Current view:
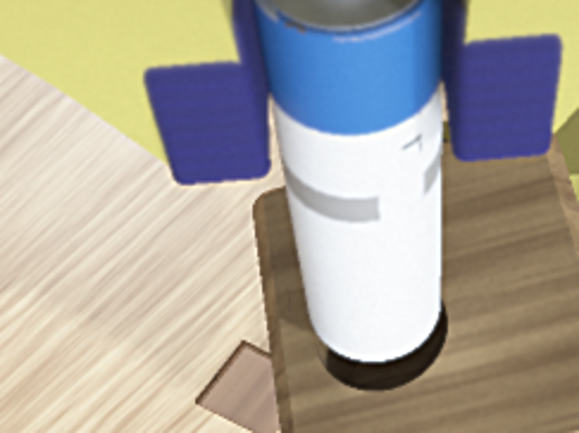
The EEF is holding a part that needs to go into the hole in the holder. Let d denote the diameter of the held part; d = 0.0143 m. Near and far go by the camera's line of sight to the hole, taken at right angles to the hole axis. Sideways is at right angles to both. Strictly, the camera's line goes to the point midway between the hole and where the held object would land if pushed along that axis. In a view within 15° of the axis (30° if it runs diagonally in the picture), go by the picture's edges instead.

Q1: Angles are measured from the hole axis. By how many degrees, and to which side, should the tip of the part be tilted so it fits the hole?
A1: 10° to the right
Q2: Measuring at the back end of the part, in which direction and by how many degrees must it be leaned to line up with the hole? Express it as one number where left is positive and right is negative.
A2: +10°
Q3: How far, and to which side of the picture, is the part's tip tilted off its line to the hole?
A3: 10° to the left
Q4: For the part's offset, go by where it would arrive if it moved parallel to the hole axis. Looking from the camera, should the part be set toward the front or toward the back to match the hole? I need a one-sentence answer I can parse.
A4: It should be set toward the front.
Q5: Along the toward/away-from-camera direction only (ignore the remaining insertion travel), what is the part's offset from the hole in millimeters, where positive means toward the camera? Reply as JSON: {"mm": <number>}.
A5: {"mm": -2}
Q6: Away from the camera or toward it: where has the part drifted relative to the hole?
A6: Away from it
